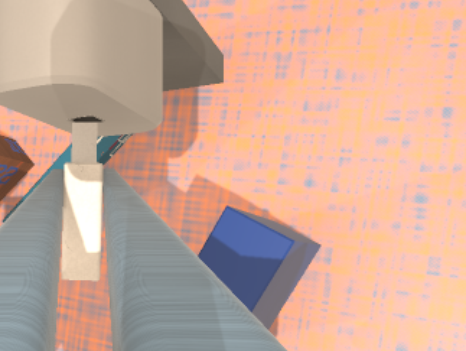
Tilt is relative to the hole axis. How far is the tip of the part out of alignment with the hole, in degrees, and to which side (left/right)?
2 degrees, right
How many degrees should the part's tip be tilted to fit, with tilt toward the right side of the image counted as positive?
-2°
